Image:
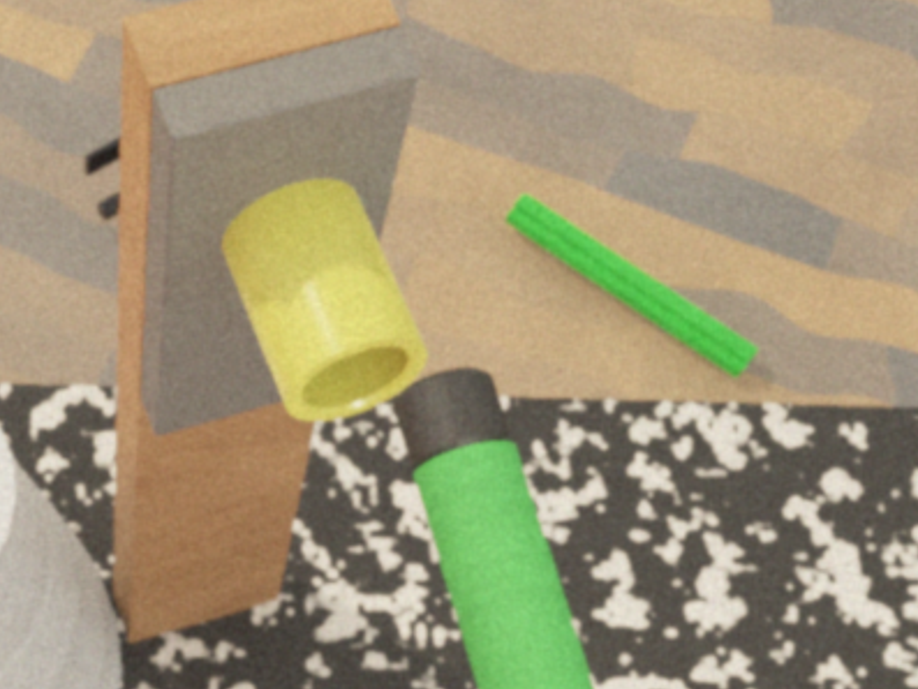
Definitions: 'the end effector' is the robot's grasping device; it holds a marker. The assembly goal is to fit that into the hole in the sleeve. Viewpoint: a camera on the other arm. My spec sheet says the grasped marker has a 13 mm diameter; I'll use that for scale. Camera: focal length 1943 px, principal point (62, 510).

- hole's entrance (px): (356, 380)
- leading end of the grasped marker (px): (440, 385)
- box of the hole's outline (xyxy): [303, 348, 409, 411]
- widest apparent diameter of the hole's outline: 114 px
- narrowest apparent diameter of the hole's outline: 47 px
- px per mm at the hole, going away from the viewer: 3.2
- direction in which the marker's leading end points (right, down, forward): [-0.23, -0.93, 0.30]
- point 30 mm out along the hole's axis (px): (440, 577)
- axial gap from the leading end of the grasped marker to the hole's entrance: 9.4 mm
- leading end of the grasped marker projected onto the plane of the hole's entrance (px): (413, 325)
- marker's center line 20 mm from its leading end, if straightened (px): (501, 521)
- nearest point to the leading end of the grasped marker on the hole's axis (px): (381, 439)
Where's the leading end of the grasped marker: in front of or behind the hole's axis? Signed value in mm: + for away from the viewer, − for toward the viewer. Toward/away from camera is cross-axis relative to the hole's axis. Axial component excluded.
-8.5
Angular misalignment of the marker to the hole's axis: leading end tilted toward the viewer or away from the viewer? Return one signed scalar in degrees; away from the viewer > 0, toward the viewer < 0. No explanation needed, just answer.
-5.8
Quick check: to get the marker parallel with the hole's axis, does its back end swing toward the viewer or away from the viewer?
toward
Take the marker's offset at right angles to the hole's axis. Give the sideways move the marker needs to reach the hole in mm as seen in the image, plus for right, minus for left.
-9.6 mm
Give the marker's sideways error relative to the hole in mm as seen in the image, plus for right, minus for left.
+9.6 mm
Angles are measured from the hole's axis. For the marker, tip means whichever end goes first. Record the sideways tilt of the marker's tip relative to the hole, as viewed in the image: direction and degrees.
Right, 6.0°
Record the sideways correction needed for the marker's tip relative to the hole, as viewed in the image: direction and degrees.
Left, 6.0°
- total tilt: 8.4 degrees
